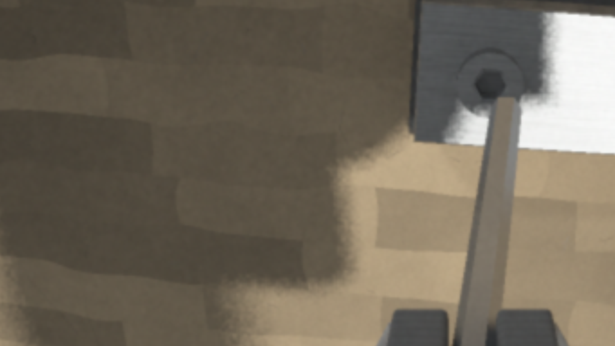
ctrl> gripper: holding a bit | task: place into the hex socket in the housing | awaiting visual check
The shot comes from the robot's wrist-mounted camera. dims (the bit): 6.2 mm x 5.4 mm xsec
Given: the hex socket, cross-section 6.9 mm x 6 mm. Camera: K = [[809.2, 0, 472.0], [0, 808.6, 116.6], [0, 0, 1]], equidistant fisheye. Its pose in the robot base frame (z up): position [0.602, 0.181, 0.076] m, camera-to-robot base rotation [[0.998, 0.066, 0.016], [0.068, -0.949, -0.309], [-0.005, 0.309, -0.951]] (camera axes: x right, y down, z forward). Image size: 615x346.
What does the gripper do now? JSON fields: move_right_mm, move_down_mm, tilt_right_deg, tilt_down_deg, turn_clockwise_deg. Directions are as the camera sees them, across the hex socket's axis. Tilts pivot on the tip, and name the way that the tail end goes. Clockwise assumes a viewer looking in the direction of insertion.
{"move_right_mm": -2.7, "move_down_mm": -1.1, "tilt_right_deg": 6, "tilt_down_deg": -19, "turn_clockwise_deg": 4}
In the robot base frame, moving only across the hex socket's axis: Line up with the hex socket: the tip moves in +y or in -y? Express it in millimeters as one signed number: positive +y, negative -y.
0.9
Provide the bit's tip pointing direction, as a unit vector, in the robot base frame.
[0.08, 0.26, -0.96]
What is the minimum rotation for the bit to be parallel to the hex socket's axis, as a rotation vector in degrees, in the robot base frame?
[-19, 5, 0]
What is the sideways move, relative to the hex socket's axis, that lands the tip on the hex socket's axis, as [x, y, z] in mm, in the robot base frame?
[-2.8, 0.9, -0.1]
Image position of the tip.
[506, 108]
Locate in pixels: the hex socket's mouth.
[490, 86]
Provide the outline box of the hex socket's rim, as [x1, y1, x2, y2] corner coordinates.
[475, 72, 505, 100]
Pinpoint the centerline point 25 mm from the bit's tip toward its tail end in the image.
[496, 186]
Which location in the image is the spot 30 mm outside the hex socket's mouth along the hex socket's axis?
[494, 119]
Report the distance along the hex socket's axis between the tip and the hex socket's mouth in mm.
Unclear from nearly end-on: probably 5 to 23 mm. A look from the side would help.
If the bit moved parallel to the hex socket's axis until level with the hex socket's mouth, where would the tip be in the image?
[503, 91]
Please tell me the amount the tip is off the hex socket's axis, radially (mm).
2.9
